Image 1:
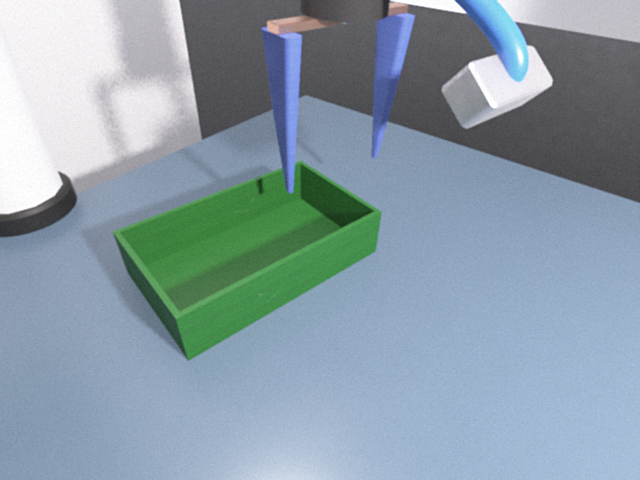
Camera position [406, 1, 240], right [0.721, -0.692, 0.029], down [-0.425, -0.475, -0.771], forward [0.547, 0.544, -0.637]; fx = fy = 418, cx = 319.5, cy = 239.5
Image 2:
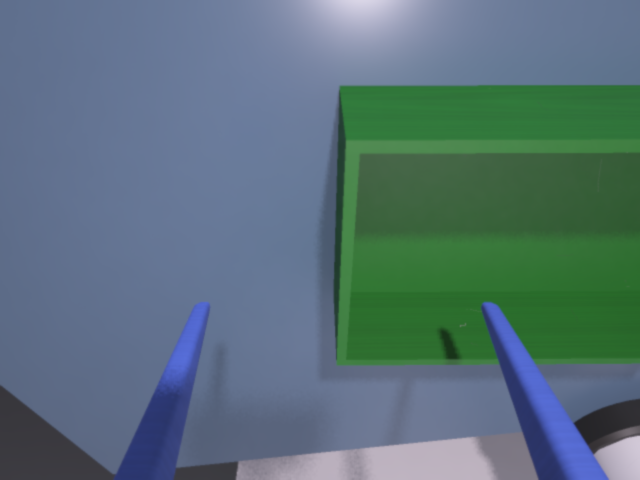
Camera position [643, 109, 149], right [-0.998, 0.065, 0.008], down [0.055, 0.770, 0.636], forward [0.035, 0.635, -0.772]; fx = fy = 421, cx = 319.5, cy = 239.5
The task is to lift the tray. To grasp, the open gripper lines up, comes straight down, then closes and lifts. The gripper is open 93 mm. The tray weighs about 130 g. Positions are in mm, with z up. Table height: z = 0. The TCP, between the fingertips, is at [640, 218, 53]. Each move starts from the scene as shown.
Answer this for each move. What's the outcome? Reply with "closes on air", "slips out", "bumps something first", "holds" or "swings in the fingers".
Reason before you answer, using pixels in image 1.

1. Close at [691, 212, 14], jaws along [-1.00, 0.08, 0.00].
Open fingertips: [337, 208] and [404, 177]
Their height above the table: 14 mm
Way in: a finger hits the tray at [335, 182].
Answer: bumps something first

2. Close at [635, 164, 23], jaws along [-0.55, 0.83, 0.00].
Open fingertips: [320, 222] and [430, 240]
Their height above the table: 23 mm
Way in: clear.
The fingers overlap it by 20 mm from their tips.
Width at the pads: 8 mm
Once gripped, the pads press on it about 20° from head-on.
Weight: about 130 g
Center of mass: [255, 248], 99 mm horizontally from the middle of where it's gripped
The pads can hold that.
Answer: holds

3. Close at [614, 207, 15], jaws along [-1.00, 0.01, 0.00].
Open fingertips: [279, 248] and [357, 205]
Their height above the table: 15 mm
Way in: clear.
The fingers overlap it by 28 mm from their tips.
Width at the pads: 4 mm
Once gripped, the pads press on it head-on.
Weight: about 130 g
Center of mass: [255, 248], 88 mm horizontally from the middle of where it's gripped
The pads can hold that.
Answer: holds

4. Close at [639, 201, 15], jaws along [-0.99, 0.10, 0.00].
Open fingertips: [302, 236] and [380, 200]
Their height above the table: 15 mm
Way in: clear.
The fingers overlap it by 28 mm from their tips.
Width at the pads: 3 mm
Once gripped, the pads press on it head-on.
Weight: about 130 g
Center of mass: [255, 248], 88 mm horizontally from the middle of where it's gripped
The pads can hold that.
Answer: holds

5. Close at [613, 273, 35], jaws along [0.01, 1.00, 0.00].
Open fingertips: [242, 158] and [304, 198]
Their height above the table: 35 mm
Way in: clear.
The fingers overlap it by 8 mm from their tips.
Width at the pads: 3 mm
Once gripped, the pads press on it head-on.
Weight: about 130 g
Center of mass: [255, 248], 76 mm horizontally from the middle of where it's gripped
The pads can hold that.
Answer: holds

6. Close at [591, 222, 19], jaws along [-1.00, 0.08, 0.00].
Open fingertips: [243, 245] and [330, 205]
Their height above the table: 19 mm
Way in: a finger hits the tray at [334, 184].
Answer: bumps something first

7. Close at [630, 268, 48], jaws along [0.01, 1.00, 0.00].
Open fingertips: [258, 143] and [322, 181]
Their height above the table: 48 mm
Way in: clear.
Between the pads: nothing. They close 5 mm short of it.
Answer: closes on air

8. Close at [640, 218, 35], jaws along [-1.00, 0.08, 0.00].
Open fingertips: [292, 208] and [370, 174]
Their height above the table: 35 mm
Way in: clear.
The fingers overlap it by 8 mm from their tips.
Width at the pads: 3 mm
Once gripped, the pads press on it head-on.
Weight: about 130 g
Center of mass: [255, 248], 87 mm horizontally from the middle of where it's gripped
The pads can hold that.
Answer: holds
